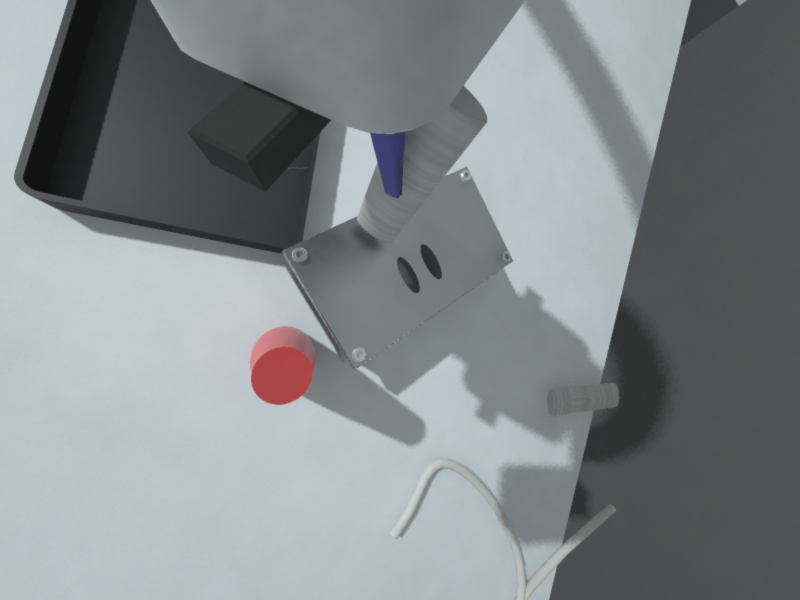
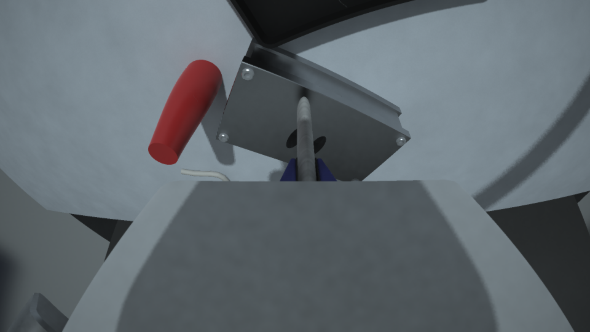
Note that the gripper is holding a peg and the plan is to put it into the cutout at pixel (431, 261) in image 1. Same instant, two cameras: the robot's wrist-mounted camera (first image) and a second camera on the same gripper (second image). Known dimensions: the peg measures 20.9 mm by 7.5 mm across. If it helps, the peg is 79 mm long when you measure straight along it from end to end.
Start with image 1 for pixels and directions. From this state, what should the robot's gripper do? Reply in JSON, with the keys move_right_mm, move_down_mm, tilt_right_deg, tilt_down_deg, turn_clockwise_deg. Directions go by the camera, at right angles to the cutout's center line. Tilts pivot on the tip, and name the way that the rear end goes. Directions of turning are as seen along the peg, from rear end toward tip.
{"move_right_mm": 35.1, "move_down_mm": 11.4, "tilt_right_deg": 4, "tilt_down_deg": 5, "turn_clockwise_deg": 26}
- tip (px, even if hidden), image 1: [374, 229]
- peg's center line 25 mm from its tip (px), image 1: [388, 205]
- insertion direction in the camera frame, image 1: [-0.37, 0.08, 0.92]
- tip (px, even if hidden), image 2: [303, 112]
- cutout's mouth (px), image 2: [316, 146]
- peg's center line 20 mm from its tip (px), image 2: [304, 134]
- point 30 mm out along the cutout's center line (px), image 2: [316, 182]
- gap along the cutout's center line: 7.5 mm
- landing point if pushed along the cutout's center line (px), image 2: [303, 104]
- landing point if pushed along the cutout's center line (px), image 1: [370, 234]
